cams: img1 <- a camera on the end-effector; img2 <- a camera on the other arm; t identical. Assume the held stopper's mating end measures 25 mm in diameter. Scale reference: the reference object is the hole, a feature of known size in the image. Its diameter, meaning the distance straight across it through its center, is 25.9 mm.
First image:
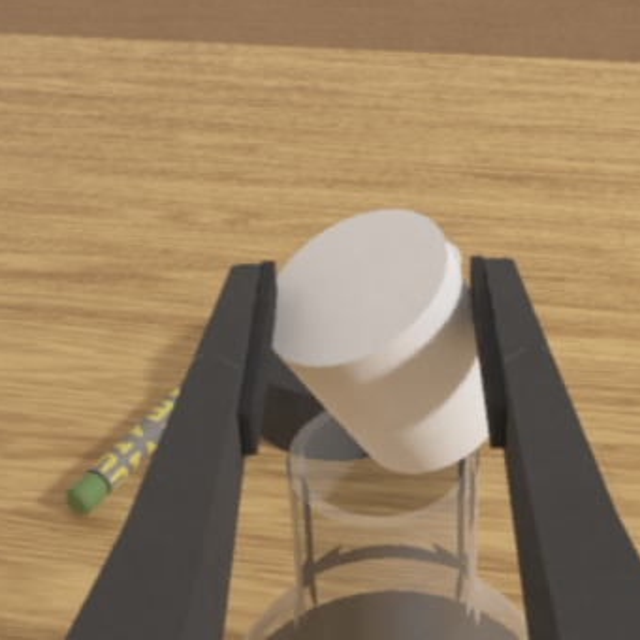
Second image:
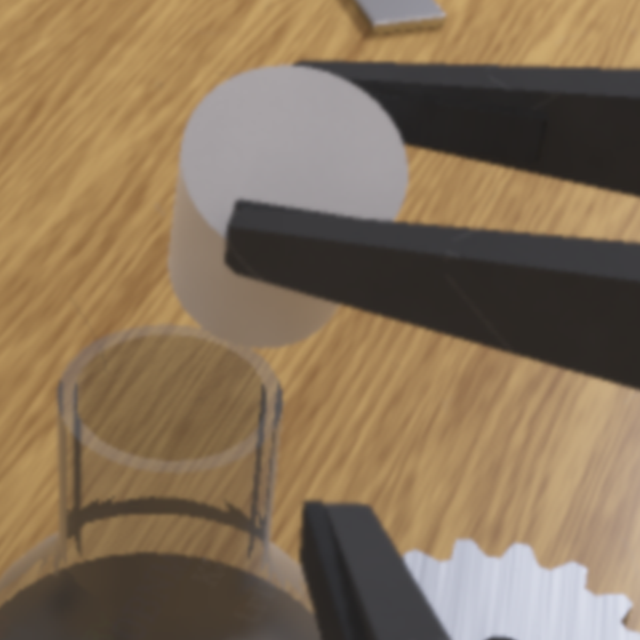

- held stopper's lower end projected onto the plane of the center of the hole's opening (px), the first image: (433, 497)
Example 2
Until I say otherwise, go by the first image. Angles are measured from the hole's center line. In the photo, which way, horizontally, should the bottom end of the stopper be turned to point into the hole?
Left
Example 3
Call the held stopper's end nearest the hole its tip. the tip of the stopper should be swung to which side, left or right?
left
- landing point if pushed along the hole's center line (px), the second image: (248, 372)
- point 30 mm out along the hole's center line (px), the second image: (177, 211)
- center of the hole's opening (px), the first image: (382, 457)
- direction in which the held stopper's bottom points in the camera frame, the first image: [0.40, 0.70, 0.60]
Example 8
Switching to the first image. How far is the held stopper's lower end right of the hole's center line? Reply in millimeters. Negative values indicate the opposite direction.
8
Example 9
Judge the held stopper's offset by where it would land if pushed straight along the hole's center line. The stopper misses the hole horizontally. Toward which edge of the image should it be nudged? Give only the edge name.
left
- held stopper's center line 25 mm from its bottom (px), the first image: (358, 290)
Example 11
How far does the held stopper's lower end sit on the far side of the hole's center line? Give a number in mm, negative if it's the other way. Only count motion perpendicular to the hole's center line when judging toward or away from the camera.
-9
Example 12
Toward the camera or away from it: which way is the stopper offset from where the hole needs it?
Toward
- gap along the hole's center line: 18 mm
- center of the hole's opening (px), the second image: (169, 395)
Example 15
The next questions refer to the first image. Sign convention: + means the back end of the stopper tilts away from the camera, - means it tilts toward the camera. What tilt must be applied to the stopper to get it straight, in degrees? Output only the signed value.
+12
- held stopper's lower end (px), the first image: (432, 402)
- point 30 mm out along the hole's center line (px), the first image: (378, 297)
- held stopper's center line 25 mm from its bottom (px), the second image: (292, 168)
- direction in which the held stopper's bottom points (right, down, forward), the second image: [-0.06, 0.39, 0.92]
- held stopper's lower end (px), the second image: (257, 267)
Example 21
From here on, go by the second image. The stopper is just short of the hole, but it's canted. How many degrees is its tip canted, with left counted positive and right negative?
+6°
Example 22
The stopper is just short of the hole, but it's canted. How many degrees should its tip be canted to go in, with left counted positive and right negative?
-6°
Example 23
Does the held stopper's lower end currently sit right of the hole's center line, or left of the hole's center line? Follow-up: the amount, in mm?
right, 10 mm
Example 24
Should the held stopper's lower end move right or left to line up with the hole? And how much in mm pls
left, 10 mm
